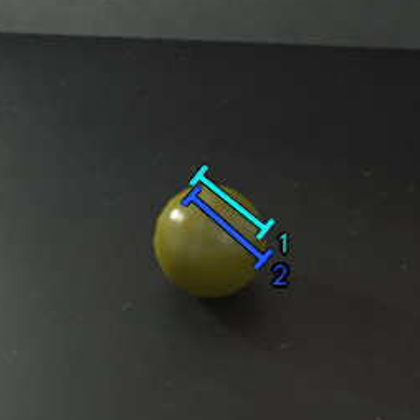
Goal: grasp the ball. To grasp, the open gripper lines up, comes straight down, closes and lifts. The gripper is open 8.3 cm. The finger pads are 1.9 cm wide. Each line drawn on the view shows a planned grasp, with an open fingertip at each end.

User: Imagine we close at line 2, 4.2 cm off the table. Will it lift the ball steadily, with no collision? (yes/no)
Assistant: yes
